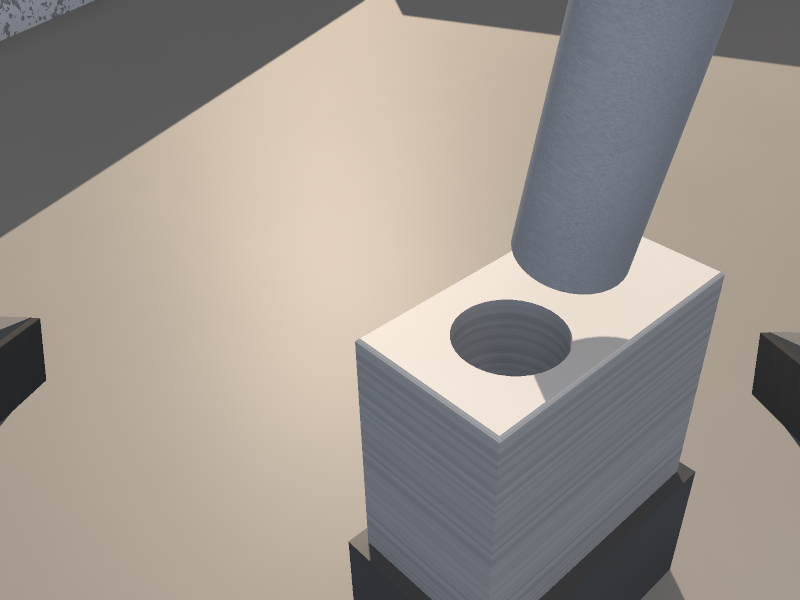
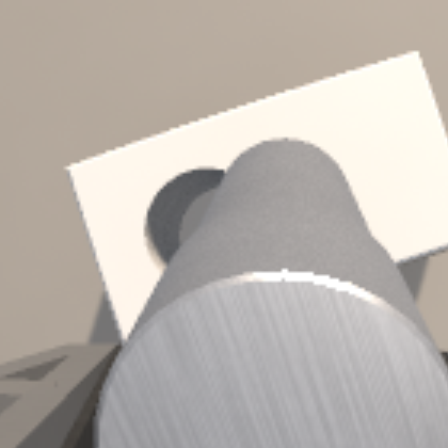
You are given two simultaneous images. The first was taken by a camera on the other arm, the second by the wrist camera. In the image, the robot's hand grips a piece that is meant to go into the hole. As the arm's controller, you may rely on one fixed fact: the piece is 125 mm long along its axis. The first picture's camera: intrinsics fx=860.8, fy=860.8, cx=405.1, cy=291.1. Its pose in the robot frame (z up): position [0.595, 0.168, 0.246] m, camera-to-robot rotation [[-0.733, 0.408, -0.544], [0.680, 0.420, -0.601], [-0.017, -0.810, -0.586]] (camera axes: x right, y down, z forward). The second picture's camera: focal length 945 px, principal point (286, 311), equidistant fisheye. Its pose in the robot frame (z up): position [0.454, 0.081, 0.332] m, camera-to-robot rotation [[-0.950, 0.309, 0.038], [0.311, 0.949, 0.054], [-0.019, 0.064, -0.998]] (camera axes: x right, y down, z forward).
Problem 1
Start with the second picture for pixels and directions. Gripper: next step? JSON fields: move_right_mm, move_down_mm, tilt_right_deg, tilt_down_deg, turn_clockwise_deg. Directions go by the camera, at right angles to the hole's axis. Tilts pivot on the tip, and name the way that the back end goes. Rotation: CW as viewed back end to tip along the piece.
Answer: {"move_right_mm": -17.8, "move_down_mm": 4.9, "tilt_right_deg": -1, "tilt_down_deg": -12, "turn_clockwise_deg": 0}
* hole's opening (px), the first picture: (510, 335)
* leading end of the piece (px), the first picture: (570, 250)
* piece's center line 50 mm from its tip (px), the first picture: (630, 60)
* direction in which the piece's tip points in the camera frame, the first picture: [-0.09, 0.69, 0.72]
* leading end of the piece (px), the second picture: (284, 205)
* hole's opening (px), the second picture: (206, 230)
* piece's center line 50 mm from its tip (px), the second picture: (283, 256)
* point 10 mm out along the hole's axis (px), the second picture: (201, 229)
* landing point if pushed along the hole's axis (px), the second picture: (285, 208)
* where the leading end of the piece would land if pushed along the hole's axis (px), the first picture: (564, 304)
